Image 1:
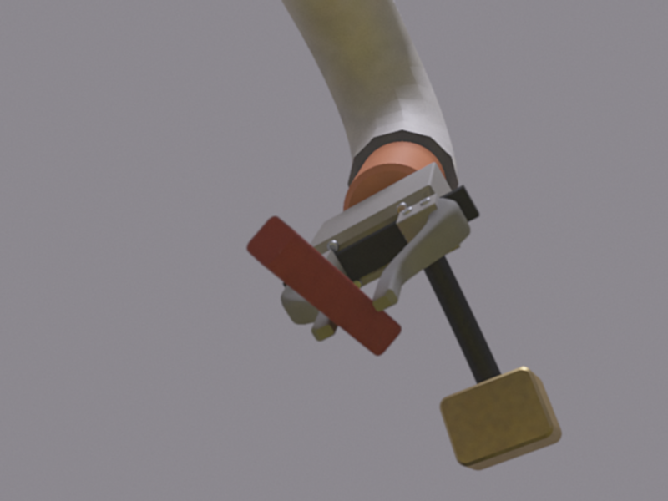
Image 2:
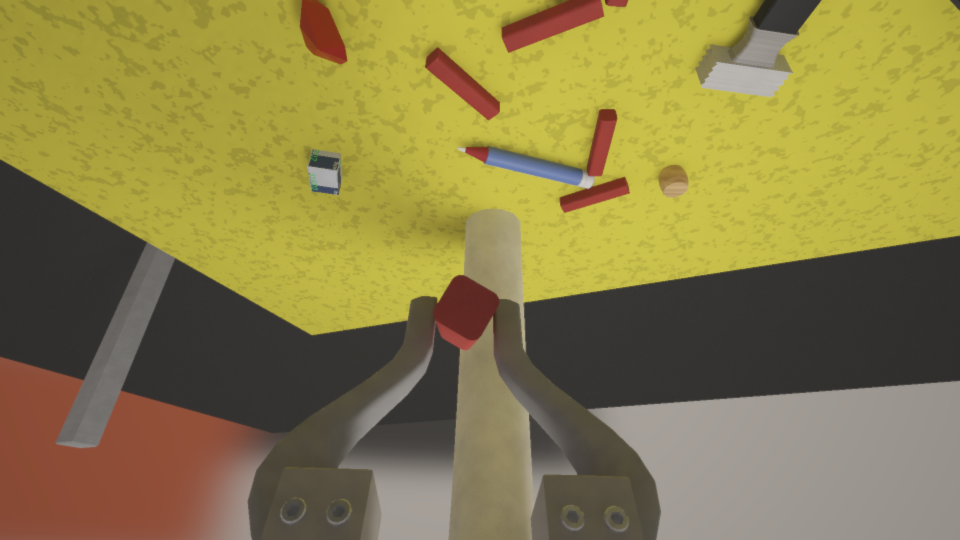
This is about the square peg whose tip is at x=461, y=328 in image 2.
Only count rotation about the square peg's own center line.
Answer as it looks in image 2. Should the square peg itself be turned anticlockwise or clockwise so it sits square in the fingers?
anticlockwise

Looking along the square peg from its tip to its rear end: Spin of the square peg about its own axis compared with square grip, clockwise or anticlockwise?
anticlockwise
